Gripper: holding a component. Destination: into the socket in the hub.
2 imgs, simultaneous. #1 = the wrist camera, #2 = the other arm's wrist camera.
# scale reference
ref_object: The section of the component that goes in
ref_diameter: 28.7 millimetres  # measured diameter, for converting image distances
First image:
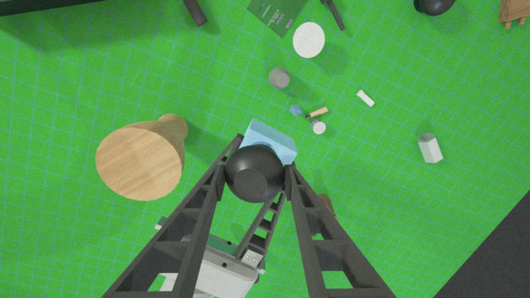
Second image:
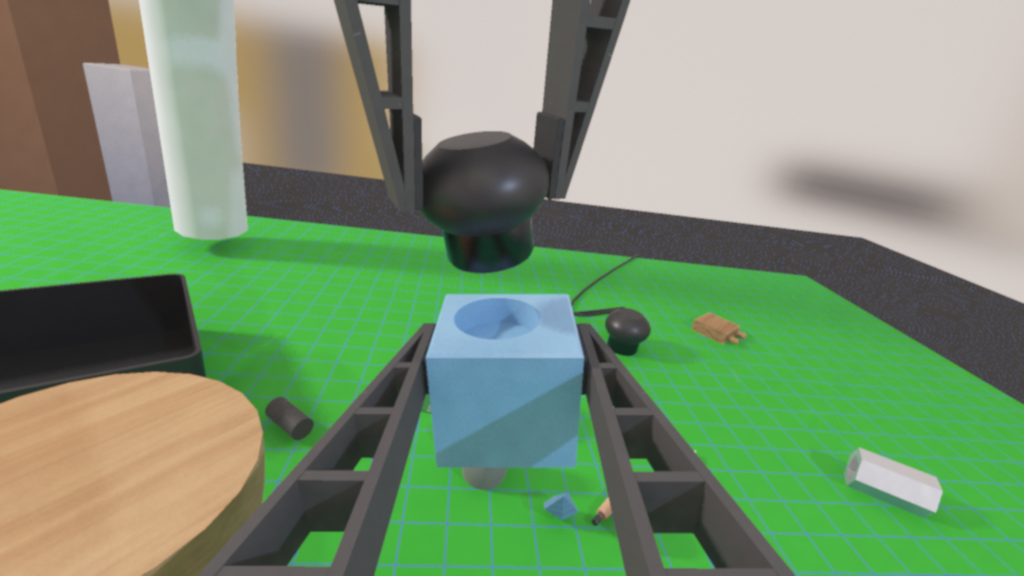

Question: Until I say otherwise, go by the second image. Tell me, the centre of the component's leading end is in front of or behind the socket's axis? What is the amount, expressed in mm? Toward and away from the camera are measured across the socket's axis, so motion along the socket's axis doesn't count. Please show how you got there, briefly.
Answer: The second image: leading end at (491, 253), socket at (497, 316)
The first image: leading end at (260, 160), socket at (260, 157)
Let g be the gap along the axis, d the offset away from the second image's camera, and s the offset to the right in the second image
s ≈ -1.6 mm
In the second image it looks 21.0 mm out along the axis: 0.88 g + 0.48 d = 21.0
In the first image it looks 2.4 mm out along the axis: 0.36 g - 0.88 d + 0.3 s = 2.4
Solving: g = 21.0 mm, d = 5.3 mm
Answer: behind, 5.3 mm
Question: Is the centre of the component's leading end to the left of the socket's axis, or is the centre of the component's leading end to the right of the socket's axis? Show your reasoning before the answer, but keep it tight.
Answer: Leading end at (491, 253), socket at (497, 316)
Gap along the axis ≈ 20.9 mm
Pushed straight in, it lands at (492, 309)
Its miss has a component of 4.6 px to the left
Scale that way ≈ 2.91 px/mm
Offset = 4.6 / 2.91 = 1.6 mm
Answer: left
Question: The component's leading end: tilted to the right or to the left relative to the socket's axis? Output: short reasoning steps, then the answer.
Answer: Leading end at (491, 253)
30 mm back along its center line: (477, 163)
If it were straight, that would be at (489, 160)
The difference has a component of 11.2 px to the left
At about 3.34 px/mm, that's 11.2 / 3.34 = 3.4 mm
Its back end leans asin(3.4 / 30) = 7° that way, so its leading end points to the right
Answer: right
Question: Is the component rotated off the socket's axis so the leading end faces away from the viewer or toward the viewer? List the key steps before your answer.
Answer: If it were straight, the component would be seen about 70° from end-on
It's seen about 65° from end-on
Its back end leans 70 - 65 = 5° toward the viewer, so its leading end points away from the viewer
Answer: away
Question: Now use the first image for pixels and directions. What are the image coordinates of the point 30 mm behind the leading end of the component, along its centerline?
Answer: (252, 179)
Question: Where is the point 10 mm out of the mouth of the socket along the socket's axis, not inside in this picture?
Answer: (260, 162)
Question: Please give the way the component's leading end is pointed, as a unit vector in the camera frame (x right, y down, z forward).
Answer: [0.16, -0.35, 0.92]
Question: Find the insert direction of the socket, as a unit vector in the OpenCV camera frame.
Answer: [0.02, -0.33, 0.95]
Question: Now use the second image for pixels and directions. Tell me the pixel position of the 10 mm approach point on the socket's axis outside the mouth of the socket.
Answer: (496, 290)
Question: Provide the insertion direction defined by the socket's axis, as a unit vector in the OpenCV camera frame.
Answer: [0.00, 0.91, 0.42]
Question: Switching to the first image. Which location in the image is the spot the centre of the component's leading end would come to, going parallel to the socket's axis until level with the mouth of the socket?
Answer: (261, 151)
